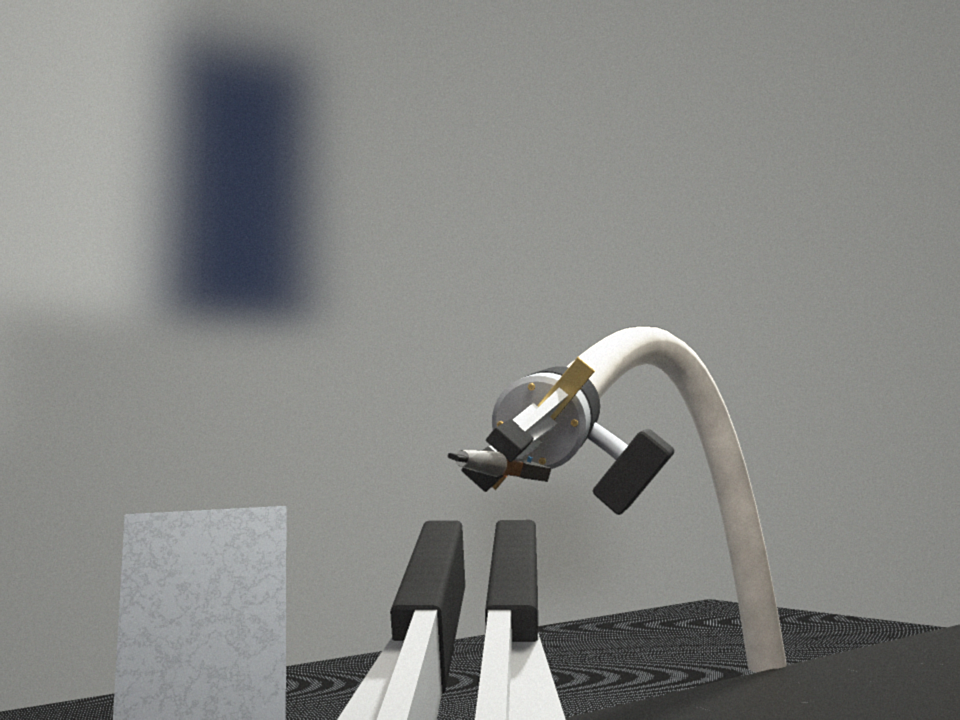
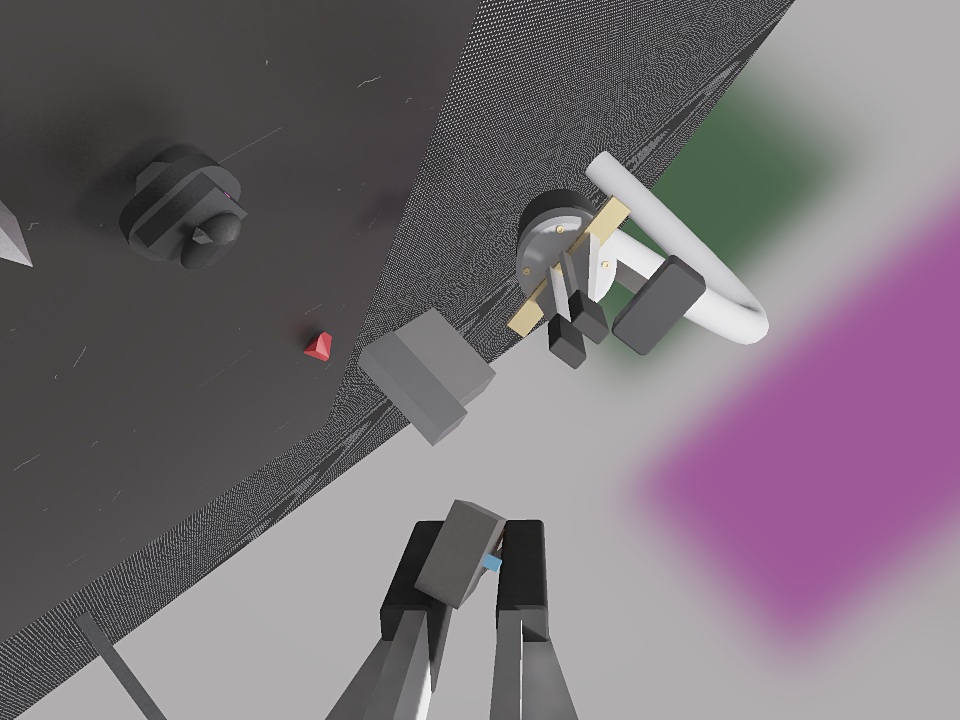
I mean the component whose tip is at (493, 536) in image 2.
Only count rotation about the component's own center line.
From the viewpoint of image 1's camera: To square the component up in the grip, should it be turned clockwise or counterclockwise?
Clockwise
